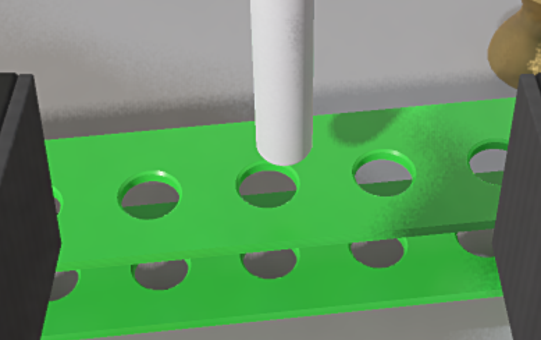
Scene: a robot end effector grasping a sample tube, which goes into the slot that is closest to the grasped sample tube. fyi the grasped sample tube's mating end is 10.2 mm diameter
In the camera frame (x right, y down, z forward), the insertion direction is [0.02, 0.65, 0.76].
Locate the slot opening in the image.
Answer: x=267, y=183
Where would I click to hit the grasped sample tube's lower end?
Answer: x=284, y=147
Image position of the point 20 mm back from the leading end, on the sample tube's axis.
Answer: x=283, y=65
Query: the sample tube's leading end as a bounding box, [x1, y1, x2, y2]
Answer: [259, 129, 309, 165]
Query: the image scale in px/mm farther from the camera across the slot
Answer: 3.9
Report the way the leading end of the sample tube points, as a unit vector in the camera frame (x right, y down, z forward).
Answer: [0.02, 0.65, 0.76]
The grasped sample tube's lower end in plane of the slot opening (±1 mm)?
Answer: No
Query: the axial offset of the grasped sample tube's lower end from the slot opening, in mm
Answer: 12.6
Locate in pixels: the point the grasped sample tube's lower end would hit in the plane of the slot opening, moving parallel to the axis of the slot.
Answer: x=285, y=192
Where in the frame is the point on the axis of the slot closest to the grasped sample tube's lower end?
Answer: x=266, y=138
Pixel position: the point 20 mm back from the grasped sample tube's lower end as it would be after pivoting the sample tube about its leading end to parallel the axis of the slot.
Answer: x=283, y=65
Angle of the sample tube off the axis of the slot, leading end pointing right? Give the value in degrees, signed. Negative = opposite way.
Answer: 0
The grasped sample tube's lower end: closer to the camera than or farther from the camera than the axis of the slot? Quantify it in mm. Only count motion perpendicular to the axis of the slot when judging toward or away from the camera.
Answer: 2.4 mm closer
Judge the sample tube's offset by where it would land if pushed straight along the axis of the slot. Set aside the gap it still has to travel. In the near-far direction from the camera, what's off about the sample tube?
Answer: It's too near the camera.
